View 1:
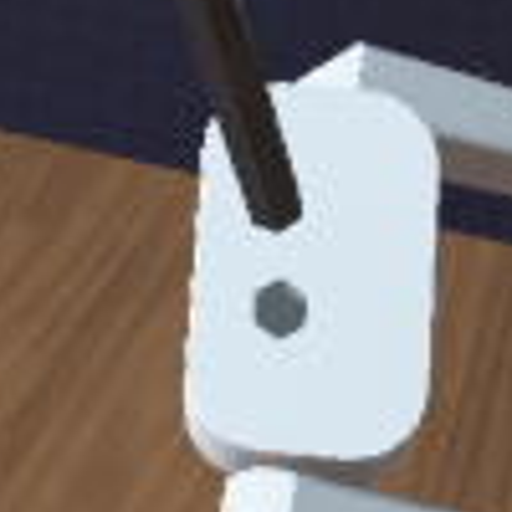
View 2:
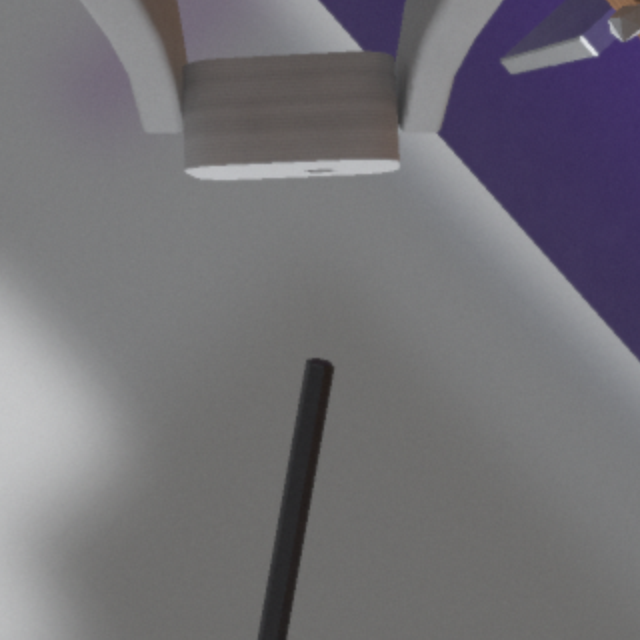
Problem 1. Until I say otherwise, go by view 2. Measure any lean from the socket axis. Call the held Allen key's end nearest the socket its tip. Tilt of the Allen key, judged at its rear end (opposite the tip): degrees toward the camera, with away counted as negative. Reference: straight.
-13°
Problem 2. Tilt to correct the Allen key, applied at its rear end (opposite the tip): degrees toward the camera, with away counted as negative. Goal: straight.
13°
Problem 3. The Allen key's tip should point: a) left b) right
a
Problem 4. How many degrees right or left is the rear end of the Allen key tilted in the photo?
12° left.
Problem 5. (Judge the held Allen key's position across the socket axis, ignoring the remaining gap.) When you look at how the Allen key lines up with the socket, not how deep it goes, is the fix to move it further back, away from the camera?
No
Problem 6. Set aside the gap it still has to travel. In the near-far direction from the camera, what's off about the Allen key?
It's too far from the camera.
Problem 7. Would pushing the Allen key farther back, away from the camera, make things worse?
Yes
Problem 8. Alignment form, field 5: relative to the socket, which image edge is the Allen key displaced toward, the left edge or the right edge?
Left edge
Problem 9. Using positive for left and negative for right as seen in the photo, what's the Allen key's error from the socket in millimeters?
+1.2 mm
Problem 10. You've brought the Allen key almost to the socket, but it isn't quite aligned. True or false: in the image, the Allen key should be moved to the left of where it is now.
False
